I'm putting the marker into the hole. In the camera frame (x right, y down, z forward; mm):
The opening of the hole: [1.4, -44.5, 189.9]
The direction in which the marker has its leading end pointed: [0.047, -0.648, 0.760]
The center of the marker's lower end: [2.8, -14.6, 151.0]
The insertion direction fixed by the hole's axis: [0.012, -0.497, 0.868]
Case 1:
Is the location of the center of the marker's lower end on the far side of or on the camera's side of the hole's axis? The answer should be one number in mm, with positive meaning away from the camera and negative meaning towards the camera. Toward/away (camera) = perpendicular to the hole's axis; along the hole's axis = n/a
6.6

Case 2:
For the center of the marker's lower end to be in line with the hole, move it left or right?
Left

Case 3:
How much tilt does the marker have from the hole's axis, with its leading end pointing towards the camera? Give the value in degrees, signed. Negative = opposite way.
10.6

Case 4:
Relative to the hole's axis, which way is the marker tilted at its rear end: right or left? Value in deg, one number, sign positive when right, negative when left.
-2.0
